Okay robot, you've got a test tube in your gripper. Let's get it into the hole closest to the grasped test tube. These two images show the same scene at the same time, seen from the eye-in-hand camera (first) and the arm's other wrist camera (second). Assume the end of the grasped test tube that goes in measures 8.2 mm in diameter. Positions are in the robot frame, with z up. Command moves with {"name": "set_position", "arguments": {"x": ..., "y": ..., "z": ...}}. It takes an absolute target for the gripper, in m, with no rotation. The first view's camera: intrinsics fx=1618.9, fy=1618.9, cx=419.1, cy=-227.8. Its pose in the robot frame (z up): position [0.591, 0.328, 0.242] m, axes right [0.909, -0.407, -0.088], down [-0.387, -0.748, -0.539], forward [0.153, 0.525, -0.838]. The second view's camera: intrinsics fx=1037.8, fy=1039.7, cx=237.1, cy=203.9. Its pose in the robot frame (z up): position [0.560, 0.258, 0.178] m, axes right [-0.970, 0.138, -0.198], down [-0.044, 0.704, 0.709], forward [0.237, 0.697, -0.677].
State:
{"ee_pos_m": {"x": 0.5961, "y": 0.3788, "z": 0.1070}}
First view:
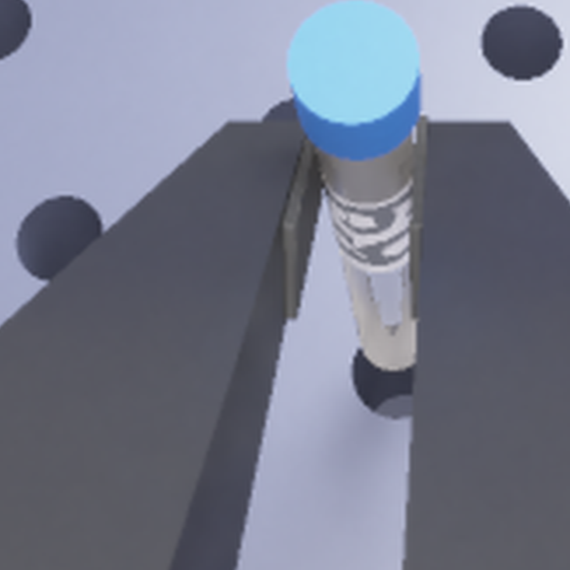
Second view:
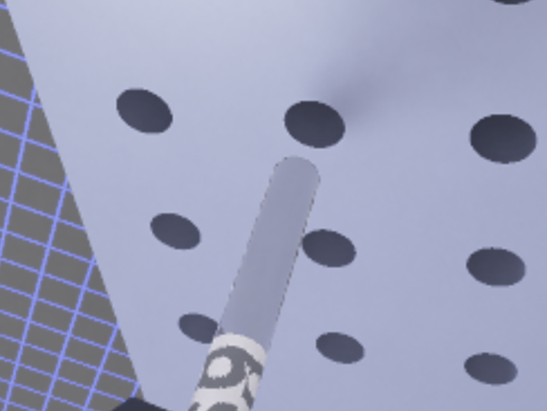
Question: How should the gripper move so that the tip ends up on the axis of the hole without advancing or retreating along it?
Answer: {"name": "set_position", "arguments": {"x": 0.5957, "y": 0.3778, "z": 0.1070}}
